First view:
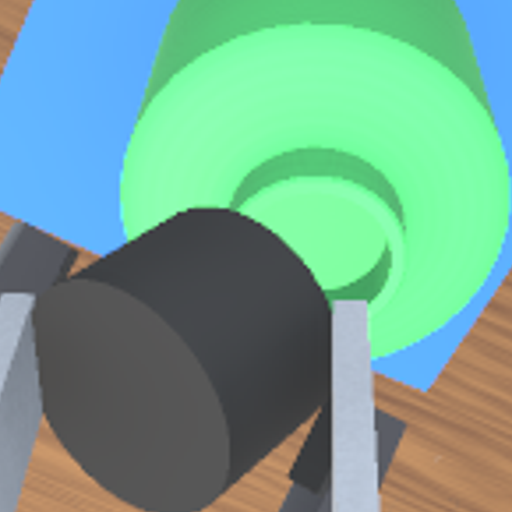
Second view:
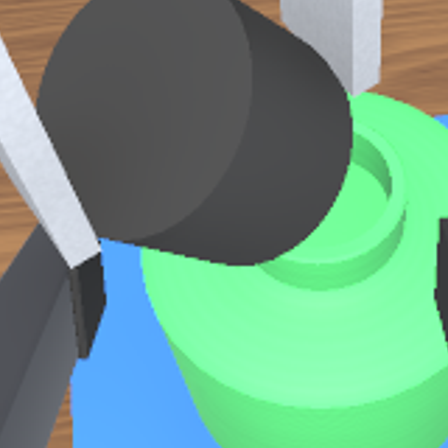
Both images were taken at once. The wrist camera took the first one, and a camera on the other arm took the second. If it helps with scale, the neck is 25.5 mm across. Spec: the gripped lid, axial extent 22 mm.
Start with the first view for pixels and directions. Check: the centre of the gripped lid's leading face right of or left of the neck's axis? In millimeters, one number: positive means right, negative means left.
-9.6
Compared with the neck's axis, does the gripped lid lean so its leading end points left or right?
Right
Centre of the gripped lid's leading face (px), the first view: [237, 318]
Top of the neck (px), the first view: [315, 260]
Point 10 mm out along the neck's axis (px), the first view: [314, 300]
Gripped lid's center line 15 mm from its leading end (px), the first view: [161, 373]
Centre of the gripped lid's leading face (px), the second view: [248, 148]
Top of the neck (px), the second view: [319, 184]
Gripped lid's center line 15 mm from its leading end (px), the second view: [176, 119]
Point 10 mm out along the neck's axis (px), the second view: [316, 144]
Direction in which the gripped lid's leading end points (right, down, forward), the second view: [0.50, 0.14, 0.85]
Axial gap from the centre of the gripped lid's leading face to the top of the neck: 16.0 mm
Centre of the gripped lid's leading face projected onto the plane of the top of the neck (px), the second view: [259, 212]
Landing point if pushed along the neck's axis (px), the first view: [244, 252]
